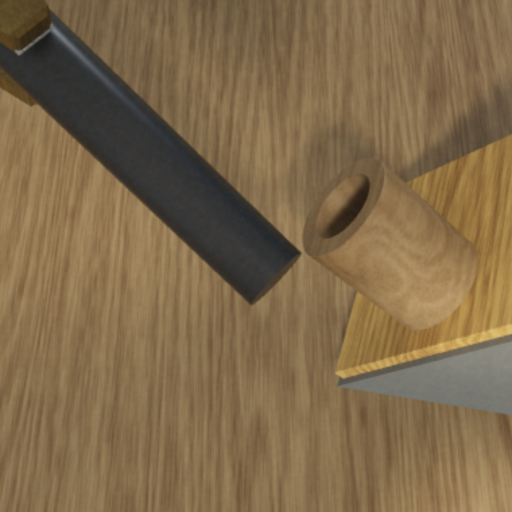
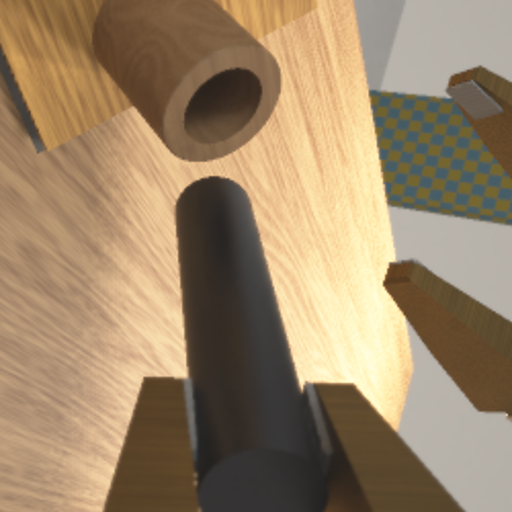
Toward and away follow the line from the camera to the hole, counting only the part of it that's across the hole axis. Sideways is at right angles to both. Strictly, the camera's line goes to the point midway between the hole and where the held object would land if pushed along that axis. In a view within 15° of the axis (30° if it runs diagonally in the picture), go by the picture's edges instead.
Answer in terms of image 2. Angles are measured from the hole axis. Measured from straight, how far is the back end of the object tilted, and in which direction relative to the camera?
30.2°, toward the camera
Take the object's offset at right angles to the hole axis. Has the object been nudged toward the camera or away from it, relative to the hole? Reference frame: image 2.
Away from it
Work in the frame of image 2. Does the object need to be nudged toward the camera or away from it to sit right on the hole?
Toward it
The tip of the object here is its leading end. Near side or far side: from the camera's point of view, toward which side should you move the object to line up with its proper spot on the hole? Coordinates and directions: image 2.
Near side
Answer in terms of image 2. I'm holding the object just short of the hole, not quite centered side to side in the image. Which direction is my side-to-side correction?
Rightward.
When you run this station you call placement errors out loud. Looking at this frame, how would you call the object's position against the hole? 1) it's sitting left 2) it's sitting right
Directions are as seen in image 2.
1
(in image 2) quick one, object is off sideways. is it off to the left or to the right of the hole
to the left
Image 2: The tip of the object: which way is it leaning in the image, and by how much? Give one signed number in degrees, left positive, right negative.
-10.2°
